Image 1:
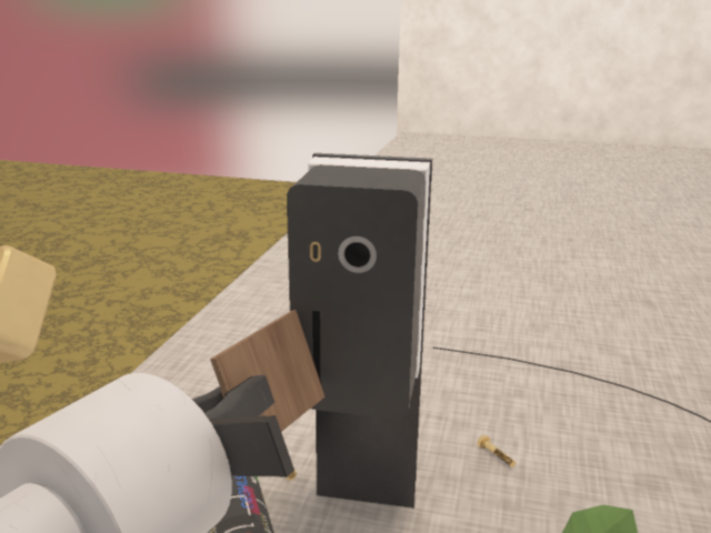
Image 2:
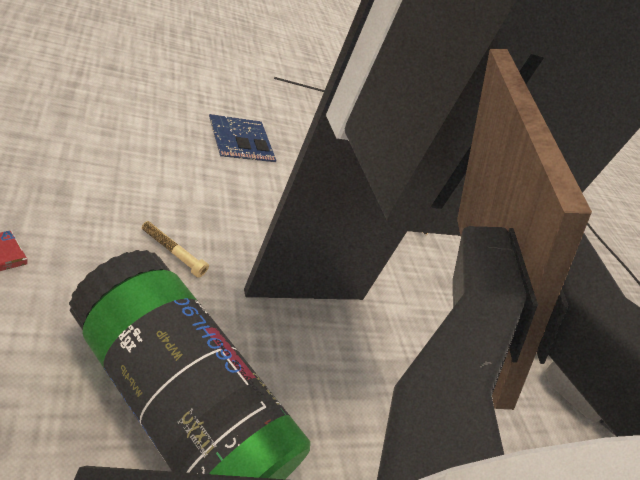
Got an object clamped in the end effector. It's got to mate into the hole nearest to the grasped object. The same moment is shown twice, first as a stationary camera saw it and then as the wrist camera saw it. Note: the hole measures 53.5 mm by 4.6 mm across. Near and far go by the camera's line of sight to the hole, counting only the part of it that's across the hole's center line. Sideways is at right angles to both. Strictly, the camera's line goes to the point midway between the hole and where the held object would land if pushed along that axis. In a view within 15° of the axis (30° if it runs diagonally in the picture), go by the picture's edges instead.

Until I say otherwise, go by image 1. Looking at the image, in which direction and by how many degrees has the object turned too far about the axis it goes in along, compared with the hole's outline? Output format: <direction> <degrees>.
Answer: counterclockwise 21

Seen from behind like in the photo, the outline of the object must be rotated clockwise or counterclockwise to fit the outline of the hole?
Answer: clockwise

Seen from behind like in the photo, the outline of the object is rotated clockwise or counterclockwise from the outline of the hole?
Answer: counterclockwise

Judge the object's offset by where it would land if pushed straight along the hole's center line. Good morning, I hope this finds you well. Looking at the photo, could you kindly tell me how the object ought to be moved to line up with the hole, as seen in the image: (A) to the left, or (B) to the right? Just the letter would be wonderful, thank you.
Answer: B

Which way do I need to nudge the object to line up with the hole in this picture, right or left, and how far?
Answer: Right, 4.3 mm

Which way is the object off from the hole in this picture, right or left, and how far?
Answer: Left, 4.3 mm

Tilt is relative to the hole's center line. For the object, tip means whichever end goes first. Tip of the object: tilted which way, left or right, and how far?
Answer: 19° to the right

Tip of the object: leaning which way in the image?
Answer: Right

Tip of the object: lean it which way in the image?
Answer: Left
